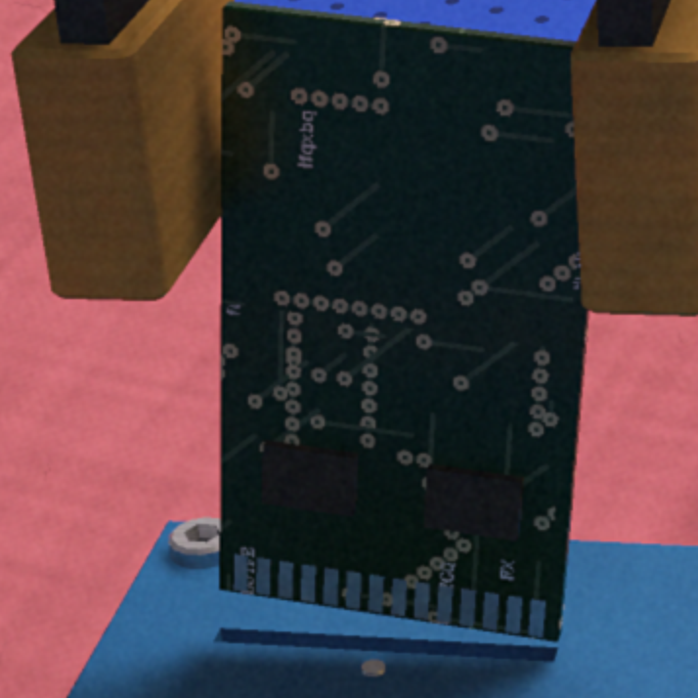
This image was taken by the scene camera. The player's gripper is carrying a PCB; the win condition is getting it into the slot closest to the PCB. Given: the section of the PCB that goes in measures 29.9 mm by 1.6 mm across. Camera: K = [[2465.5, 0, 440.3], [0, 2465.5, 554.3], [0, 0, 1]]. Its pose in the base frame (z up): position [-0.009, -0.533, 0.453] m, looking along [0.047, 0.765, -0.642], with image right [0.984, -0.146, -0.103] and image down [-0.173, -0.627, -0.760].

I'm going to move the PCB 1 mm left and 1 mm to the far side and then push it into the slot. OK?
Not yet. Swing the PCB's tail end 7 deg left, pivoting on its tip. Then make that move, and guide it straight in.
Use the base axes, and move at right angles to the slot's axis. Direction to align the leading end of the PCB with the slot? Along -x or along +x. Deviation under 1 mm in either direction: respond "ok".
ok
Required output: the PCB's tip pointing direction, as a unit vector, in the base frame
[-0.17, -0.15, -0.97]
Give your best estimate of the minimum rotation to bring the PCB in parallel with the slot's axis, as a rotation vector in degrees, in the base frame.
[1, -7, 1]
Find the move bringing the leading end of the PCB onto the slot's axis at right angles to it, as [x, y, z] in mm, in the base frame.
[-0.7, 0.9, -0.1]
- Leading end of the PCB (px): (389, 612)
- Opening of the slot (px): (383, 644)
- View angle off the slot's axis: 56 deg
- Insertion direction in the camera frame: [0.07, 0.85, 0.53]
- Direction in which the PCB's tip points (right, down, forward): [-0.05, 0.86, 0.51]
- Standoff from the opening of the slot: 4 mm
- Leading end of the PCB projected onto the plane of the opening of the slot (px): (392, 649)
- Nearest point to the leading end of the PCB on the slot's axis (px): (380, 608)
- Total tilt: 7 deg
